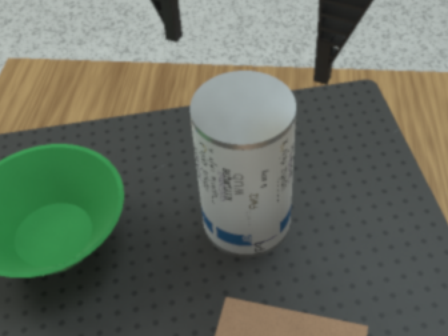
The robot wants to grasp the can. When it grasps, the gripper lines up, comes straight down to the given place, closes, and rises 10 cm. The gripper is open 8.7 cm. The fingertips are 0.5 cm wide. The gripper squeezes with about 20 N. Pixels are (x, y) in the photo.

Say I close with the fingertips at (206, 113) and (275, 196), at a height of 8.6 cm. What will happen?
It's held firmly, and lifts cleanly.
